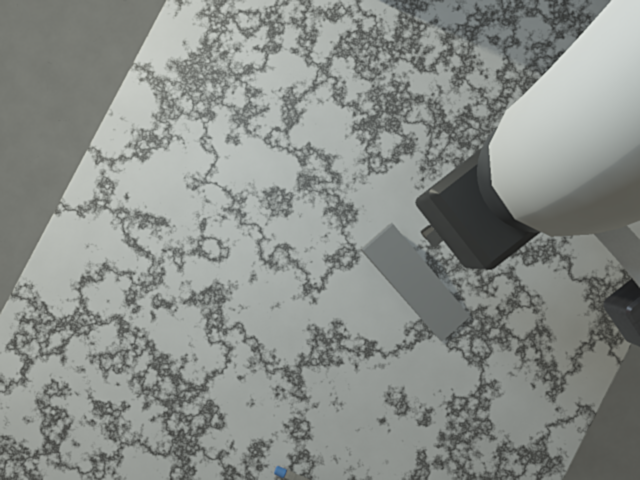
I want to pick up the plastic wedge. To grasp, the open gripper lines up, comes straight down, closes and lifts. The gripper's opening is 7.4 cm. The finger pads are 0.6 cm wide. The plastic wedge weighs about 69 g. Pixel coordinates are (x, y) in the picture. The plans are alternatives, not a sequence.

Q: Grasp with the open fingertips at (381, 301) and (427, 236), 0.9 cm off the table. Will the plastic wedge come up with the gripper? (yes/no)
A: yes

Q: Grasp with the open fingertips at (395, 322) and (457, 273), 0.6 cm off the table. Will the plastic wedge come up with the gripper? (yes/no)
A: yes

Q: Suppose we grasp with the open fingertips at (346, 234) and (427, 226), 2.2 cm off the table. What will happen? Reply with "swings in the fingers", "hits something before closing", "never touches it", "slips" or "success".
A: slips

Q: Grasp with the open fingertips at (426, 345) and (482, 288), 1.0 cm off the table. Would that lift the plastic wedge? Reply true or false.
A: false

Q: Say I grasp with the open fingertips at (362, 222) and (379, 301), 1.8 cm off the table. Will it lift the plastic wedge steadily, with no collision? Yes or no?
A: No

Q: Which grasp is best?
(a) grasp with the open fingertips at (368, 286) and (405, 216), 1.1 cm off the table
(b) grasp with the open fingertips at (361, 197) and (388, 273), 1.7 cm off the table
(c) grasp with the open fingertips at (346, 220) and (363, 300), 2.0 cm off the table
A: (a)

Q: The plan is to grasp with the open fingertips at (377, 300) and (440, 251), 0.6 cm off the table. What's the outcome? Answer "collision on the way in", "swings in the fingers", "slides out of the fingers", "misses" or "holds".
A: holds

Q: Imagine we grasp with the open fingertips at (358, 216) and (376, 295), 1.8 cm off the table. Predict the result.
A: It slips out as the fingers close.

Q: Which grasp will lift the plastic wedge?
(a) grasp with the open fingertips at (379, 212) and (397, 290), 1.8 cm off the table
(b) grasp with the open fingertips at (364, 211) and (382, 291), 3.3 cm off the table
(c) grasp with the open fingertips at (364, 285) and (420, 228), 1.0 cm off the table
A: (c)
